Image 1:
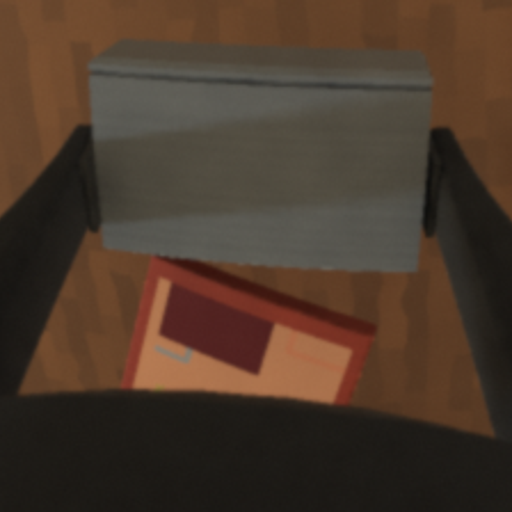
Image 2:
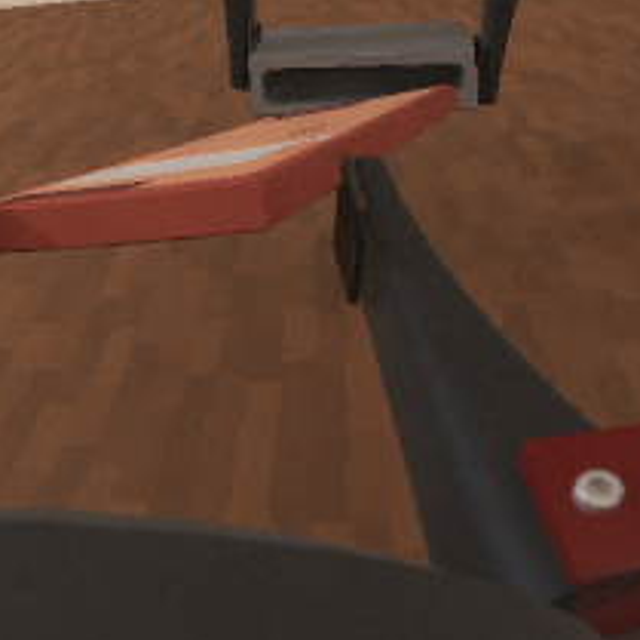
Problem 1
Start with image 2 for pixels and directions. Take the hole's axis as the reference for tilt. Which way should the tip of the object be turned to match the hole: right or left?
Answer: Left
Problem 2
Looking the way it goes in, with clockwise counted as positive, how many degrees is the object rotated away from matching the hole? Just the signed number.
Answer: -11
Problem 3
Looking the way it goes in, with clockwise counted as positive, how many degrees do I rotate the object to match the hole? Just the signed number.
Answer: +11
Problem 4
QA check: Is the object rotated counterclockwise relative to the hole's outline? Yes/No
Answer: Yes
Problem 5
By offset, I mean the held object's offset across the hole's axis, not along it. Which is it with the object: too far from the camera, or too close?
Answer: Too far from the camera, 4 mm.
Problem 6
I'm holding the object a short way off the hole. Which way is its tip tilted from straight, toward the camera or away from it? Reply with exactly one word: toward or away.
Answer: away
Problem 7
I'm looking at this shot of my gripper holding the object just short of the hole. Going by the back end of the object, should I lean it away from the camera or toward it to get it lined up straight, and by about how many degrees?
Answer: Away from the camera, 8°
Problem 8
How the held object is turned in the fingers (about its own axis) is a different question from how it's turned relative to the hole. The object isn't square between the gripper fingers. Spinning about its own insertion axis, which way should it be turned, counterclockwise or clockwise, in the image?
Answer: clockwise
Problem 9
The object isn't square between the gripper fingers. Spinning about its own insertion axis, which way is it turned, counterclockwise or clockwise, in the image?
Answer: counterclockwise
